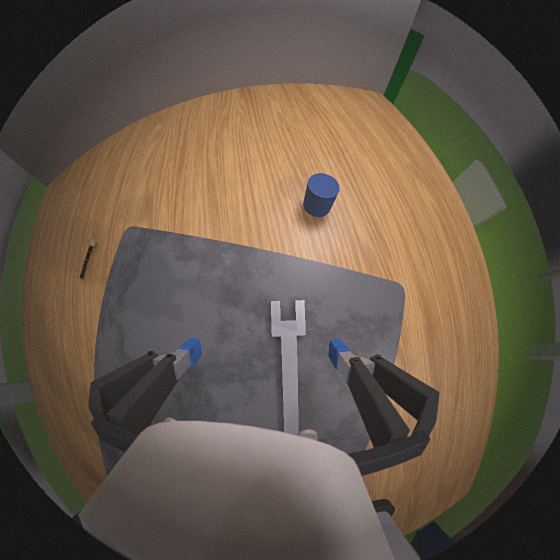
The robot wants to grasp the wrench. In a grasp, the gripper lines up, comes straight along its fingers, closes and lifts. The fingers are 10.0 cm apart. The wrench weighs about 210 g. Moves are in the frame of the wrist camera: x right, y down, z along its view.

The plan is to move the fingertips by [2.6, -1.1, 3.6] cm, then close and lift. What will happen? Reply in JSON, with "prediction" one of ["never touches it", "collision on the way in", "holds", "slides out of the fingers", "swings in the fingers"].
{"prediction": "never touches it"}
